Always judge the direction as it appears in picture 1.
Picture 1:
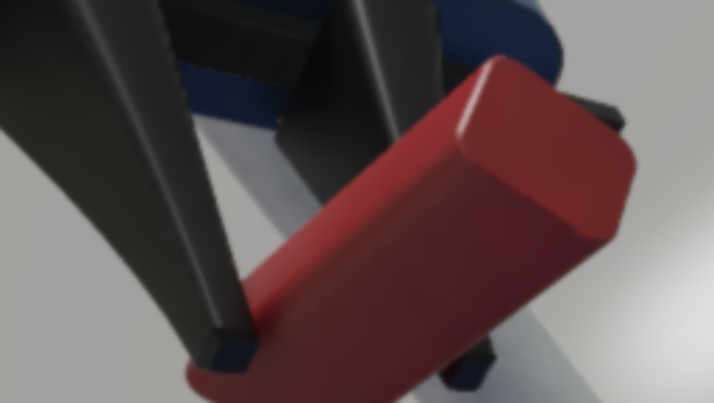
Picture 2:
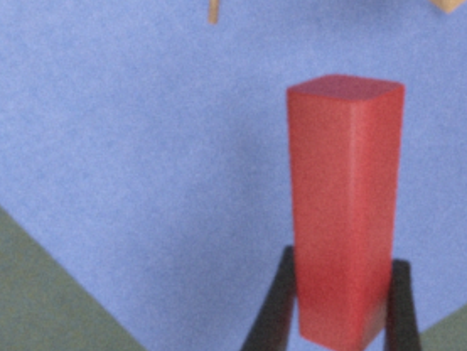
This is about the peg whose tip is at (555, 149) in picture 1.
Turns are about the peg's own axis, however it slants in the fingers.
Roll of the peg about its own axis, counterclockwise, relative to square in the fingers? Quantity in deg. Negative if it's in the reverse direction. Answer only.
-27
